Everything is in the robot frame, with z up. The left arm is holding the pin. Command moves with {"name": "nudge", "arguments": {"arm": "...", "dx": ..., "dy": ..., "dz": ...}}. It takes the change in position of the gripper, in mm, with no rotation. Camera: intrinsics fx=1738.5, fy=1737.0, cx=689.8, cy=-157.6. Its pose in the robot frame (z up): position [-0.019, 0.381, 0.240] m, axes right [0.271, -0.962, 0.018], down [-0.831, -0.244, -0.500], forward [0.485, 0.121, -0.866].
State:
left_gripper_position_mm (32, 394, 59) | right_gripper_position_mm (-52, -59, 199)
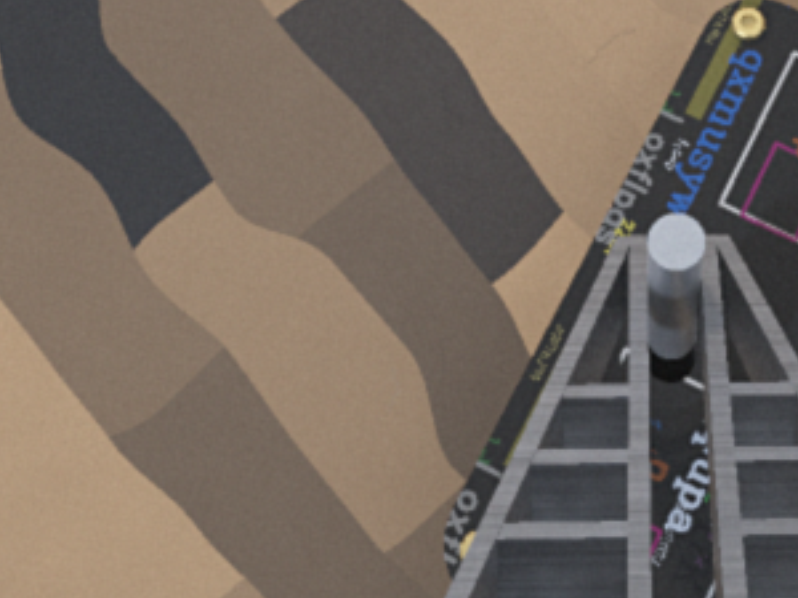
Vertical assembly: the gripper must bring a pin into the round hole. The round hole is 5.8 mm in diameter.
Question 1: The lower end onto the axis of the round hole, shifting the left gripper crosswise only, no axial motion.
{"name": "nudge", "arguments": {"arm": "left", "dx": 0, "dy": 0, "dz": 0}}
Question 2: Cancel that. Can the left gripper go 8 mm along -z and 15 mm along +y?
{"name": "nudge", "arguments": {"arm": "left", "dx": 0, "dy": 15, "dz": -8}}
